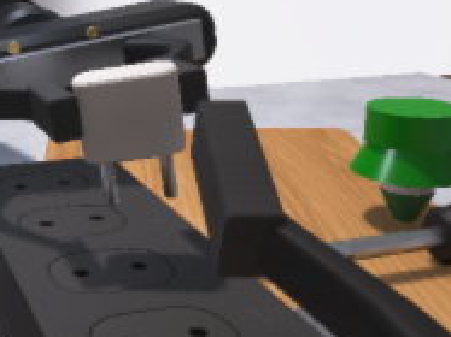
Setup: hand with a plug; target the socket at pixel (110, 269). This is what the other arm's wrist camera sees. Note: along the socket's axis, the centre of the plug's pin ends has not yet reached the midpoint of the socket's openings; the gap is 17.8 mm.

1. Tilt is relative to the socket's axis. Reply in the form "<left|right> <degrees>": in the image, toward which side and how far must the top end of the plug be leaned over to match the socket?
right 8.1
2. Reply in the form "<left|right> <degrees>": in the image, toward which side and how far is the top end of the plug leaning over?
left 8.1
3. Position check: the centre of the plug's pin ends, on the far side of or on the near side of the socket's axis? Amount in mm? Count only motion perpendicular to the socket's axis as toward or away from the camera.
14 mm to the far side
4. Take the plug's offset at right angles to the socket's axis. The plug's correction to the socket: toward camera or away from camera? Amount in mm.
Toward camera, 14 mm.
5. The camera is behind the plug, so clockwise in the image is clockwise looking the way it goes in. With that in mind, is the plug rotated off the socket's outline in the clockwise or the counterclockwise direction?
It's rotated off in the clockwise direction.
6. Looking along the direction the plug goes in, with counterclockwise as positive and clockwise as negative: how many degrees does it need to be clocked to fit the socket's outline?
18.6°
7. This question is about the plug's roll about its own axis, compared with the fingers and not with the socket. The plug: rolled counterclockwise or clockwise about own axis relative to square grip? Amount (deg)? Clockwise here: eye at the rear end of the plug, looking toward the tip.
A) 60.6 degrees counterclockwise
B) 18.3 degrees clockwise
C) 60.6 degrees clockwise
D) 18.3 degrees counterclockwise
B
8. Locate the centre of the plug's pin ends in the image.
(141,200)
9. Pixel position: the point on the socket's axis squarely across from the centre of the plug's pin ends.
(110,215)
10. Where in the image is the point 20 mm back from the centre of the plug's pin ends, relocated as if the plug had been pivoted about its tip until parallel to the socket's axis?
(142,140)
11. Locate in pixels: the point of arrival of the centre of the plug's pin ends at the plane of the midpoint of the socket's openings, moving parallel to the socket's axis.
(141,251)
